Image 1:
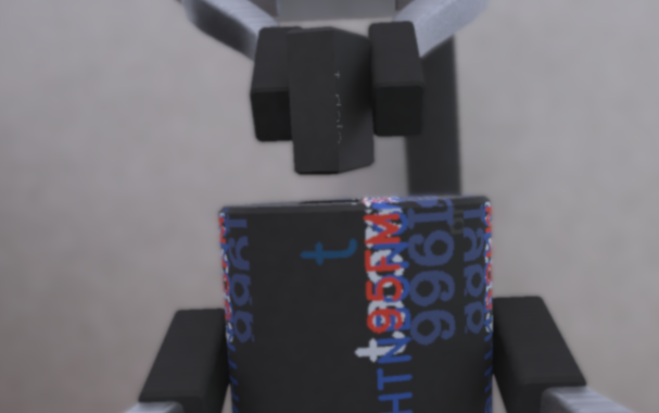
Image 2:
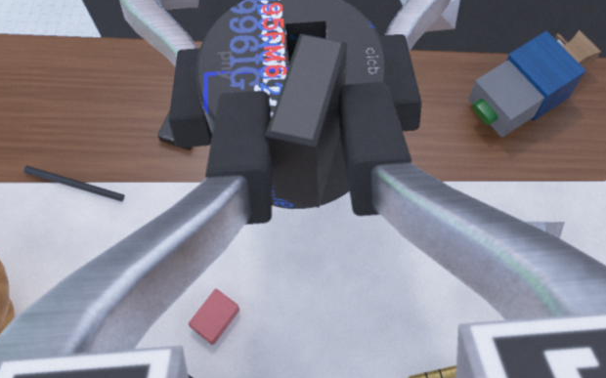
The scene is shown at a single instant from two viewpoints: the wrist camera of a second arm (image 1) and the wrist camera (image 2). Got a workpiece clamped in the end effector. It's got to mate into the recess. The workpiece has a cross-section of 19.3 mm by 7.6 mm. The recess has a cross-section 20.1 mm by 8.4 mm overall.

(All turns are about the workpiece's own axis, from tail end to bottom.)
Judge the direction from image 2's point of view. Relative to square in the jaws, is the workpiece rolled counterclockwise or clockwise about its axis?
clockwise
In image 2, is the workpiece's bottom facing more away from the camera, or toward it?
away
